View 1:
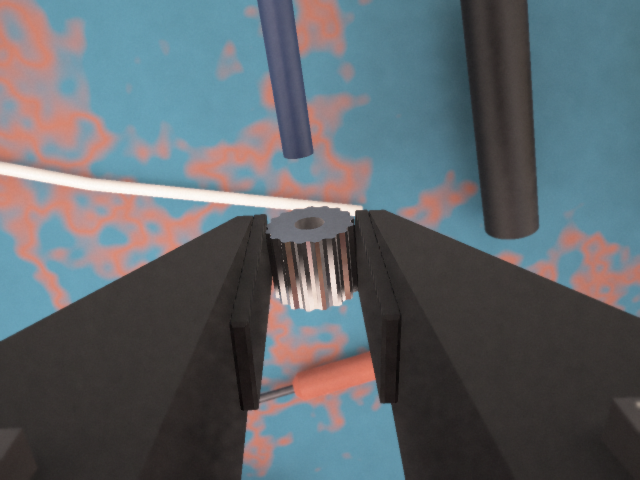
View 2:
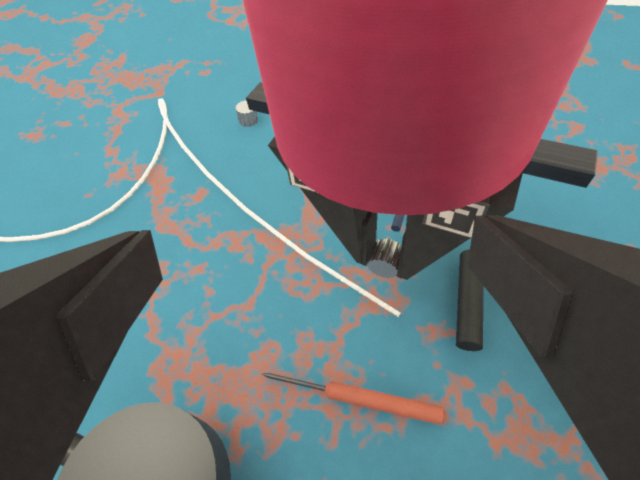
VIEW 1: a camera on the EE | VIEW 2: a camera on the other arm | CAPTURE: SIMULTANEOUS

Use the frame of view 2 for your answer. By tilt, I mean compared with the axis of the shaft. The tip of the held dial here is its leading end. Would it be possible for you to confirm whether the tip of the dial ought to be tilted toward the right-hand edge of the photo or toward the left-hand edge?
It ought to be tilted toward the left-hand edge.
